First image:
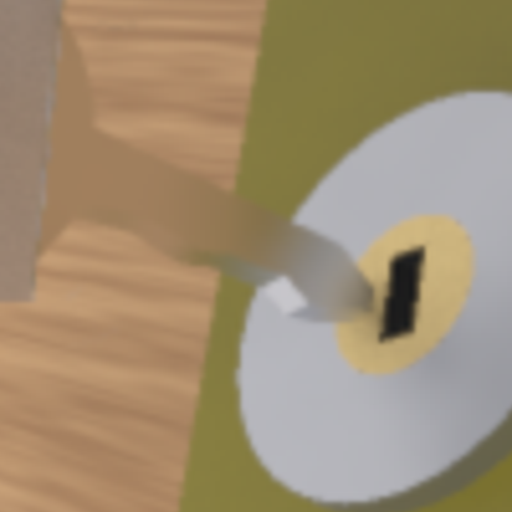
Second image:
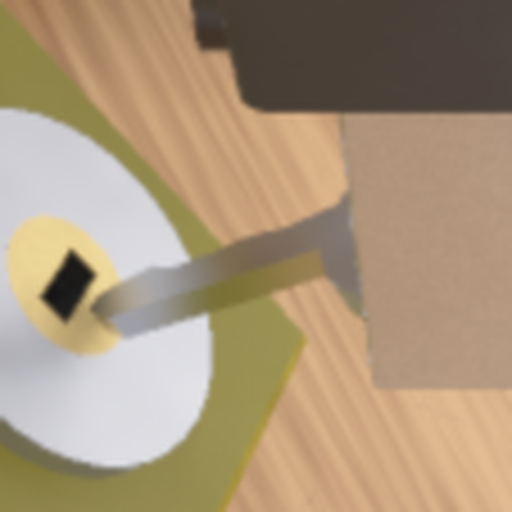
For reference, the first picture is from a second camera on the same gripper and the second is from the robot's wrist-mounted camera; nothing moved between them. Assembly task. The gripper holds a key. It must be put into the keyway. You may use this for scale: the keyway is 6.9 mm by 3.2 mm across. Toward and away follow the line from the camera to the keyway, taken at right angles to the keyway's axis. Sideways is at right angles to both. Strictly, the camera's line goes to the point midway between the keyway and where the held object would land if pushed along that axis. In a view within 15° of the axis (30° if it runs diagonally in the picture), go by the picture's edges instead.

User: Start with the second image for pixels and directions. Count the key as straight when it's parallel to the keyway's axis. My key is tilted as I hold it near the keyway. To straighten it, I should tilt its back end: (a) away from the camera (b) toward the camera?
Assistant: b
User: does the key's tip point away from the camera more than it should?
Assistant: no
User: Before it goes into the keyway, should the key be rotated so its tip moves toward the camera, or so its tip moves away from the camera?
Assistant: It should be rotated so its tip moves away from the camera.
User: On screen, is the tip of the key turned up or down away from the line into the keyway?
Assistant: up
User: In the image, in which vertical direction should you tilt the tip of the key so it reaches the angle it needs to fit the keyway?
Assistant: Down
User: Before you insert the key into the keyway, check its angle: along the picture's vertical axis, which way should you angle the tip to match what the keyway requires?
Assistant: Down
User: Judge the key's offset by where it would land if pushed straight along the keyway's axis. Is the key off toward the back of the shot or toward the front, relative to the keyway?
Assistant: Toward the back
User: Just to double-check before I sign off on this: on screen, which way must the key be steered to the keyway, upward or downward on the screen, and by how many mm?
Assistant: Upward, 3.2 mm
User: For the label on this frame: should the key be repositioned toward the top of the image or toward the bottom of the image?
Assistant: Top
